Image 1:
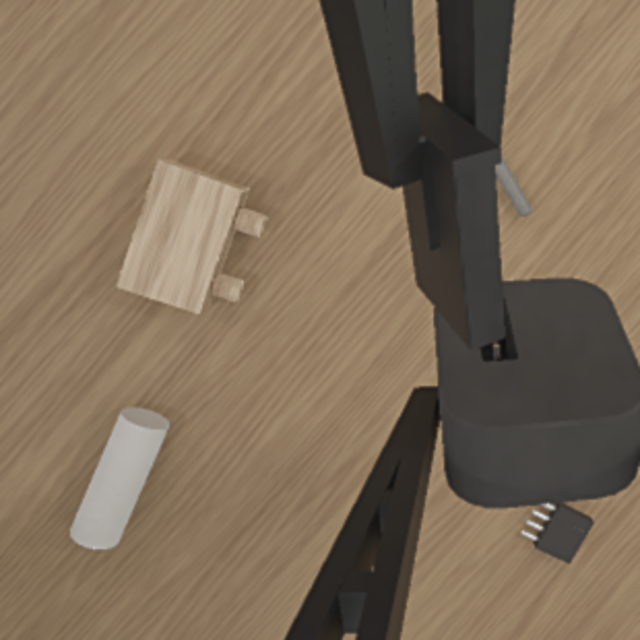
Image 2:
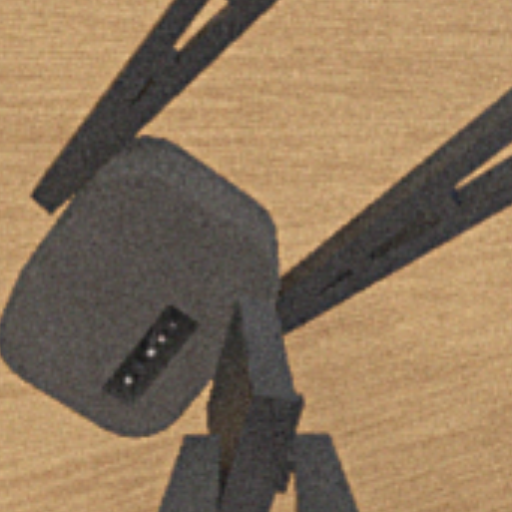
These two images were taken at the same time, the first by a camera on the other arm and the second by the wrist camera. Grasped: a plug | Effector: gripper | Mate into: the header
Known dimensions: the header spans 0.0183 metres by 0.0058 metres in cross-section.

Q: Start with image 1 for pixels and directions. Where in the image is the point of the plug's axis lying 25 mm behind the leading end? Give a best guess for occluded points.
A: [441, 146]

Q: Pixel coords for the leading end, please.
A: [459, 310]

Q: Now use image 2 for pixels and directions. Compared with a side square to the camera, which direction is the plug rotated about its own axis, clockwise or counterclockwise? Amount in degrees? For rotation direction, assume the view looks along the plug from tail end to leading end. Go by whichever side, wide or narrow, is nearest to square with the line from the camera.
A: Clockwise, 22.1 deg

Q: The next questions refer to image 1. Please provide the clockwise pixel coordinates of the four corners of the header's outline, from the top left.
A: [472, 299], [505, 297], [519, 359], [482, 362]

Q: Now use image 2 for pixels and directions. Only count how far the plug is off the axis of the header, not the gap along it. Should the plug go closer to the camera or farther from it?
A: Farther

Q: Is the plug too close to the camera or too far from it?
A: Too close

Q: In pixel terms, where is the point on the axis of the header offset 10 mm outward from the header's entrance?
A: [144, 391]

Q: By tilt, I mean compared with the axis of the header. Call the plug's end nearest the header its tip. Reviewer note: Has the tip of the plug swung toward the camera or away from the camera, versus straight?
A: The tip has swung 1.6° away from the camera.

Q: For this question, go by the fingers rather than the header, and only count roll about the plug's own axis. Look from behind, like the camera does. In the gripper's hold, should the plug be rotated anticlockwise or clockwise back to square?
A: It should be rotated anticlockwise by 15.5 degrees.

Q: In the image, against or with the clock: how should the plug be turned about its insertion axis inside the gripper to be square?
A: against the clock

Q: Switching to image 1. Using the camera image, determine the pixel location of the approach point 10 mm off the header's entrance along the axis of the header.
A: [493, 275]

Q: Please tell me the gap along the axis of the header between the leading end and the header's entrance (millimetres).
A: 13 mm

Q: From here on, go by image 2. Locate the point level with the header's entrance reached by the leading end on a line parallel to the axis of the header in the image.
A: [240, 312]

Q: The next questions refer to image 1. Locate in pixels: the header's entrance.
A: [494, 327]

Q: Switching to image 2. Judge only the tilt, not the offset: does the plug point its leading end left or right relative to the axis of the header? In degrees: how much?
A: Left, 4.3 deg

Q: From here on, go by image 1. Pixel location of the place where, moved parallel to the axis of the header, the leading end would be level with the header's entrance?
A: [462, 384]

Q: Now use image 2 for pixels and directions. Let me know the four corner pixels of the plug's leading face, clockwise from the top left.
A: [236, 293], [276, 302], [242, 416], [204, 408]

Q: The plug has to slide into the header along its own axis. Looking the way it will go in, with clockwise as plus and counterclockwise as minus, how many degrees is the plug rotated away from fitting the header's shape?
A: -22.2°

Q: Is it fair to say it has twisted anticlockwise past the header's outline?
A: Yes

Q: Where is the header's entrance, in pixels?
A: [149, 357]

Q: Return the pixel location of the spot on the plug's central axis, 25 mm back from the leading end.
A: [254, 456]

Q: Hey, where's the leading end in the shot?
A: [239, 356]

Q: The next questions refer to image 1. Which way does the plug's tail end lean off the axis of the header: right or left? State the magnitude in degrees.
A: Left, 2.6 deg

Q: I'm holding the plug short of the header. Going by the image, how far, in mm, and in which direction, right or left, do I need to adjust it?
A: 5 mm, right

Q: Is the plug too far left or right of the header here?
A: left
